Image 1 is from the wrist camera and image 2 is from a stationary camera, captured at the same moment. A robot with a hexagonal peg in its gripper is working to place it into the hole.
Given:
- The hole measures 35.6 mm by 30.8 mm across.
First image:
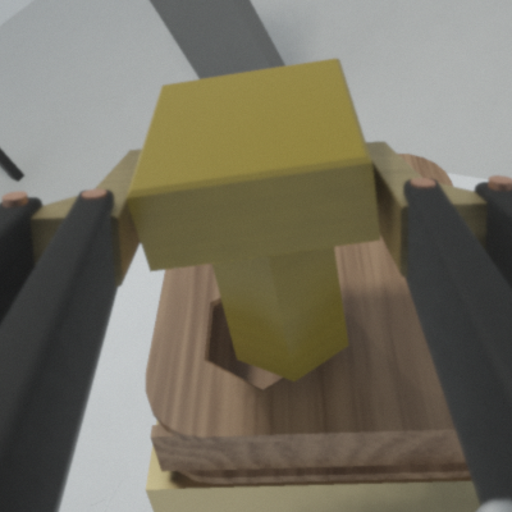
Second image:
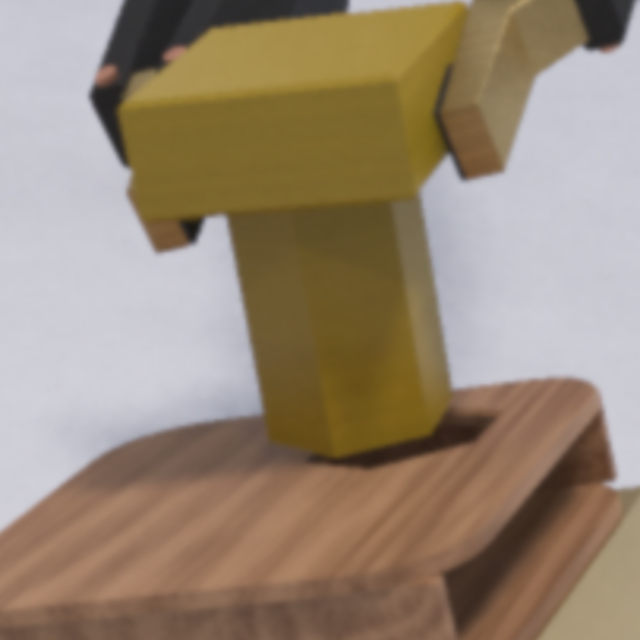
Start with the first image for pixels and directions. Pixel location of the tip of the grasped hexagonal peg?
(290, 326)
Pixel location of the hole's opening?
(263, 328)
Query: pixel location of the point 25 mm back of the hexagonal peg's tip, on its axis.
(277, 259)
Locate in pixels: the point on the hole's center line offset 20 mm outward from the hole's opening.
(257, 281)
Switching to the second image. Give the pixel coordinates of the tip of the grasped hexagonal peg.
(361, 419)
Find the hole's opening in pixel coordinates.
(404, 436)
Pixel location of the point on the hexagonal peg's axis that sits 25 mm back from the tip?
(338, 290)
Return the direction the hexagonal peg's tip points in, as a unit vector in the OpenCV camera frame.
[0.20, 0.92, 0.34]
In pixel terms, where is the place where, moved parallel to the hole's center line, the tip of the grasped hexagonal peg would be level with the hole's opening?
(365, 438)
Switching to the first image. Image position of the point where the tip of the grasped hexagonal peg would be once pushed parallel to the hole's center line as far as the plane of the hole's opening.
(291, 334)
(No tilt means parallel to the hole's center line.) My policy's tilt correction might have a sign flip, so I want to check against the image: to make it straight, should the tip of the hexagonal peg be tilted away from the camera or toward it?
The tip should be tilted away from the camera.
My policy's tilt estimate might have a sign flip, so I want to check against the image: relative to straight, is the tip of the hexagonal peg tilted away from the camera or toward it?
The tip is tilted toward the camera.
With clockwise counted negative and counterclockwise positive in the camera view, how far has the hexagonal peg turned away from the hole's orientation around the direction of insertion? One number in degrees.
+2.1°
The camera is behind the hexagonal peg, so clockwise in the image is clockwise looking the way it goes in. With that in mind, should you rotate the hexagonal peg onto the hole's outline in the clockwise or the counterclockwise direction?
Rotate it in the clockwise direction.
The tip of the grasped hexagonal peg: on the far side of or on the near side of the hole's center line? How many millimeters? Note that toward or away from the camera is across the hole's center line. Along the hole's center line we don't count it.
near side, 3 mm
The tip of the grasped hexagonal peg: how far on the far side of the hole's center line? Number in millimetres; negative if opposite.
-3
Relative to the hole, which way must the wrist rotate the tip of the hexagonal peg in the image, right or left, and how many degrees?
Left, 4.6 degrees
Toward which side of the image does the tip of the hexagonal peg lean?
Right
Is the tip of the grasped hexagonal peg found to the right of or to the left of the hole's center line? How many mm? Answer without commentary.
right, 8 mm
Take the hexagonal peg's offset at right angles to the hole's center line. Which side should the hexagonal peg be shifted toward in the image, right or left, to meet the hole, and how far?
Left, 8 mm
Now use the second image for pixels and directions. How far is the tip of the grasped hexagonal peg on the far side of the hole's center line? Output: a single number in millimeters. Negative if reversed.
5
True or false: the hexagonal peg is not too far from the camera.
False
